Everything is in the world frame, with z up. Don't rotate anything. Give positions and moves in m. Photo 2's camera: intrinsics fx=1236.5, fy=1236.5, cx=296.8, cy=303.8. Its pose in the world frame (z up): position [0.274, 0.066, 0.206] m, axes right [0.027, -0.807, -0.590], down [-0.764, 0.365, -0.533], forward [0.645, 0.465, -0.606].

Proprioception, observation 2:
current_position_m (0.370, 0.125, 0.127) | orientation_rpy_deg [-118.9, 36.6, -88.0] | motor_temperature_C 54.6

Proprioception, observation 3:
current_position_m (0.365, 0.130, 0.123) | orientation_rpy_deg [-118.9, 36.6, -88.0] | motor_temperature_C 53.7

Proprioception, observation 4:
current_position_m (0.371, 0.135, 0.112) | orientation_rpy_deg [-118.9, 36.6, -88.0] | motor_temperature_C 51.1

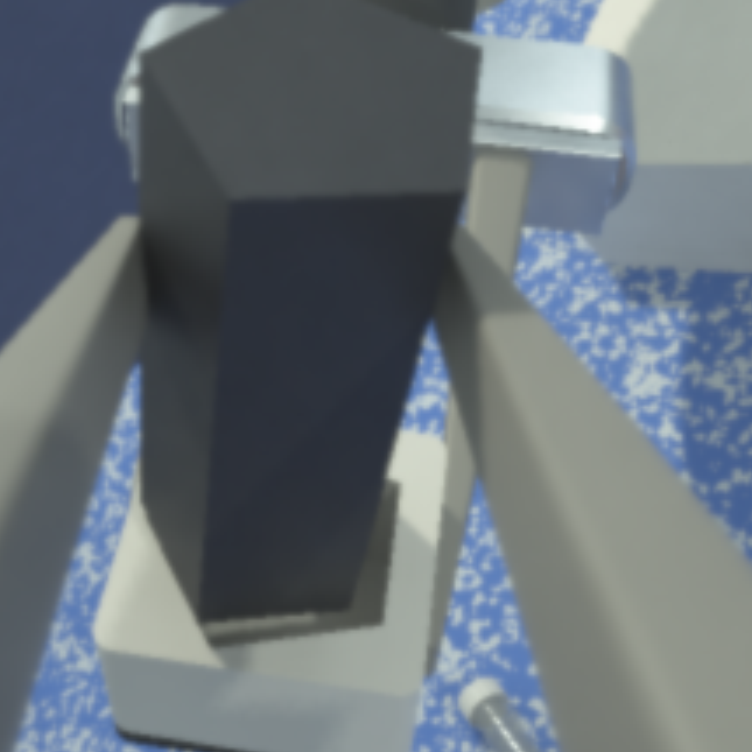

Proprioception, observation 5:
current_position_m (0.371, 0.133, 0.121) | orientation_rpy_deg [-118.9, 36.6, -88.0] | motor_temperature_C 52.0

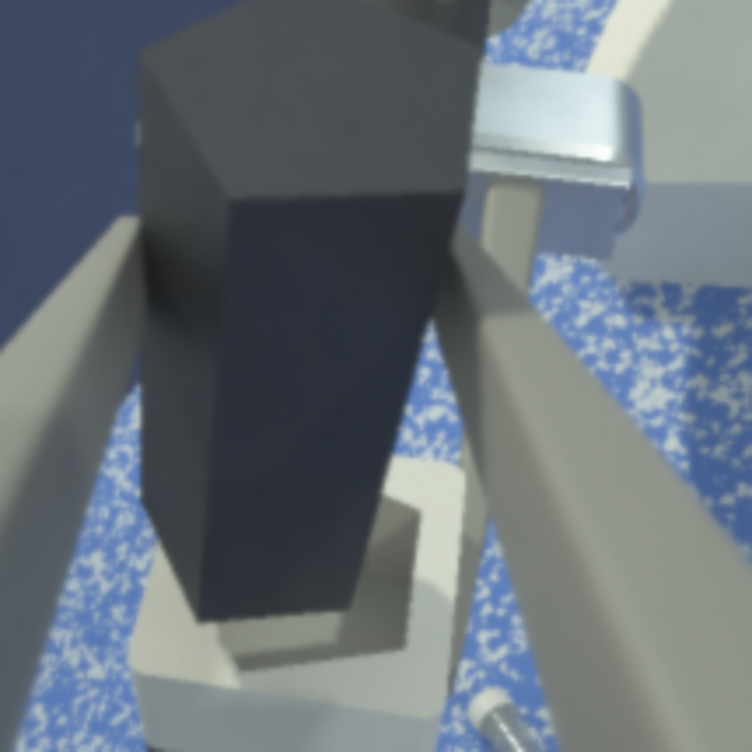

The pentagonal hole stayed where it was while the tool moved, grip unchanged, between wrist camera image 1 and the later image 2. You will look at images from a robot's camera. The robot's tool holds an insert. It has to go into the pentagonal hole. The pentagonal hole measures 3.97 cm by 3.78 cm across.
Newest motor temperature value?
52.0 C

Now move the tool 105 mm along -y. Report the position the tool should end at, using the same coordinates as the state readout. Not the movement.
(0.371, 0.028, 0.121)
